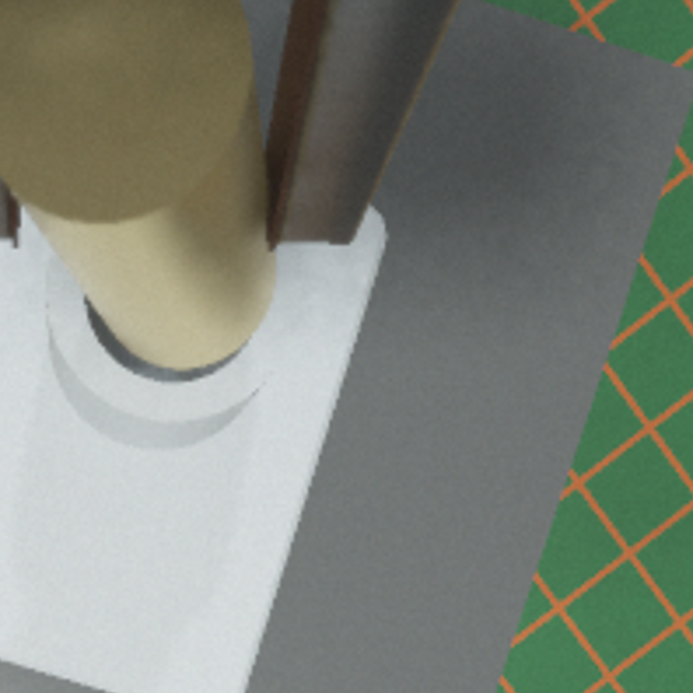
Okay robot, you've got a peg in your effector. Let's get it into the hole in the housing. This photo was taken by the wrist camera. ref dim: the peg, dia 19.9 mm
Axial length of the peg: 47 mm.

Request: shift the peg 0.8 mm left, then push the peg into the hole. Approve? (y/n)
No. Swing the peg's back end 11.9 degrees right and 4.1 degrees to the far side, pivoting on its tip. Then make that move, and slide it straight in.
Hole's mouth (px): (173, 290)
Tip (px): (186, 276)
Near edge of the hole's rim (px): (145, 378)
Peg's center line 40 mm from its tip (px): (124, 118)
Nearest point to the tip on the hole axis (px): (178, 276)
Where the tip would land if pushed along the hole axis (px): (181, 290)
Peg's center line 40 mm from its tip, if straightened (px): (241, 110)
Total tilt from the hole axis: 12.6 degrees
